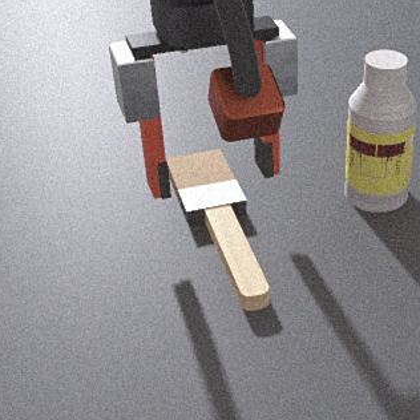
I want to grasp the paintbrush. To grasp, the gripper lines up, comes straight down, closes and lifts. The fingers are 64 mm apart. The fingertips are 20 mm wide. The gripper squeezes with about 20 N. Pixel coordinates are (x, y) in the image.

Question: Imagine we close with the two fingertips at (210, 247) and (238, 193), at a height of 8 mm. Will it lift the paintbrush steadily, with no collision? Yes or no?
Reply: No
